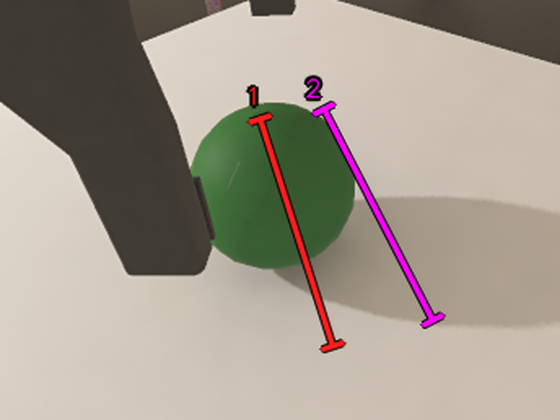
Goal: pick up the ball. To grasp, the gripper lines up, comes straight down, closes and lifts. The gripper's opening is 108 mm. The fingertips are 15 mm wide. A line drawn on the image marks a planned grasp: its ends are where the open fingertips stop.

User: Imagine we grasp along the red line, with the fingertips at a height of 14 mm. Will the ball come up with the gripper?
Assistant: Yes.
